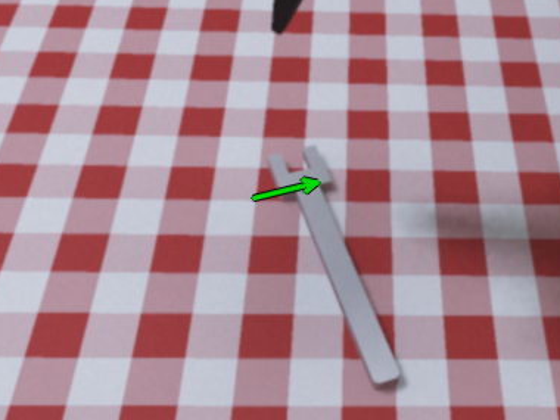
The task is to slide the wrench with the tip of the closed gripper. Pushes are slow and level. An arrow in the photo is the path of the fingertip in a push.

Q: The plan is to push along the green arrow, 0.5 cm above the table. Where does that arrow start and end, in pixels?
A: From (254, 198) to (316, 182)

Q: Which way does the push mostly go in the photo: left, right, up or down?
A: right

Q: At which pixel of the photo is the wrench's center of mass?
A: (330, 246)

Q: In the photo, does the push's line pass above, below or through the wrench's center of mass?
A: Above it

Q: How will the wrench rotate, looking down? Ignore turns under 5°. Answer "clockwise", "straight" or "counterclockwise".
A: clockwise
